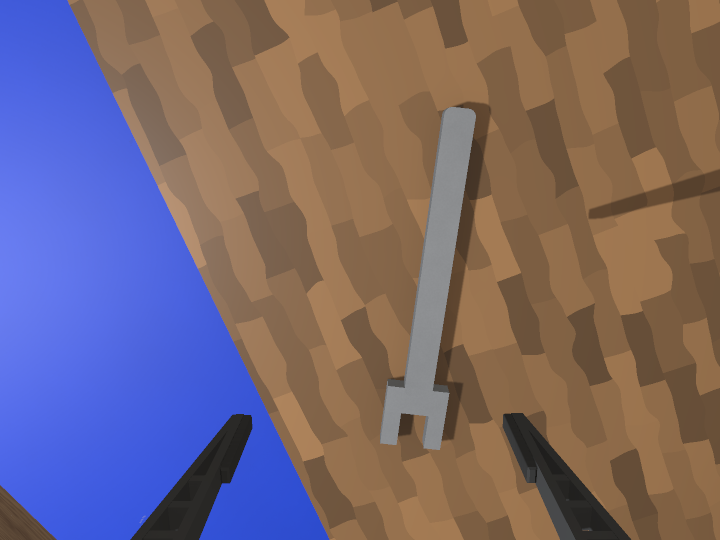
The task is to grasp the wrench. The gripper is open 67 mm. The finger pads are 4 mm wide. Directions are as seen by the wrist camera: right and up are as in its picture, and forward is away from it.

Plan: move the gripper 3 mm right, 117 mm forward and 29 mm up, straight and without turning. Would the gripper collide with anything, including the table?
No.
